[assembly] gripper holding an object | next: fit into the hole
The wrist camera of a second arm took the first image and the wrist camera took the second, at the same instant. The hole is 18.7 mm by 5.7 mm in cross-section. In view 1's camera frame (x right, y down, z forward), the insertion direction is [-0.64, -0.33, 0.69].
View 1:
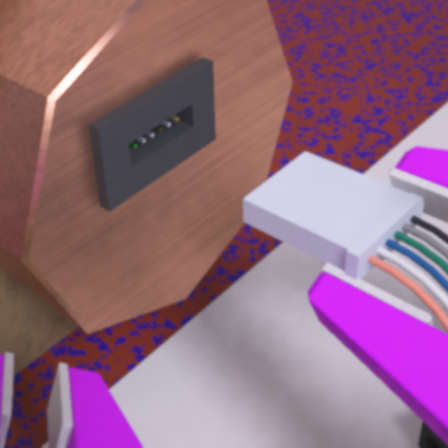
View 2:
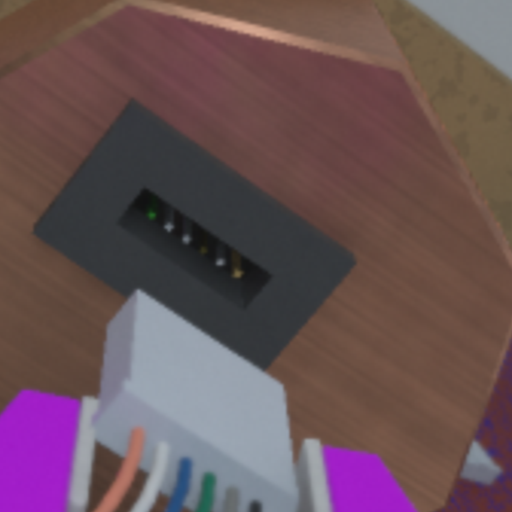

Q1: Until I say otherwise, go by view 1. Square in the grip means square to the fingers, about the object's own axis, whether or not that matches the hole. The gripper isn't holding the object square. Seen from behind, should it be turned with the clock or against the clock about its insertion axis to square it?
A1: It should be turned against the clock.
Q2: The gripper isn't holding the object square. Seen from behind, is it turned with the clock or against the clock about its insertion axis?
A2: It's turned with the clock.
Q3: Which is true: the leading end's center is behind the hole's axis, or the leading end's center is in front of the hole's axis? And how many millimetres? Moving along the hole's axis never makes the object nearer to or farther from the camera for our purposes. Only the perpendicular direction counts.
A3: behind, 0.2 mm
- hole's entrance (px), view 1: (162, 135)
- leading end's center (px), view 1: (273, 185)
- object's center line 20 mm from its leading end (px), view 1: (378, 231)
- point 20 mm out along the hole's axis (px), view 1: (242, 171)
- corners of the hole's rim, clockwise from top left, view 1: (128, 144), (192, 103), (193, 126), (131, 167)
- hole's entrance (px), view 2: (194, 249)
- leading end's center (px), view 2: (196, 354)
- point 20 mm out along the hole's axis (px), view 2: (195, 323)
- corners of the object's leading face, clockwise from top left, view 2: (137, 287), (283, 383), (252, 418), (107, 323)
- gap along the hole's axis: 26.7 mm
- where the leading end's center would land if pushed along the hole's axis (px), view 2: (195, 251)
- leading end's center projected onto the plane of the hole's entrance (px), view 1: (163, 135)
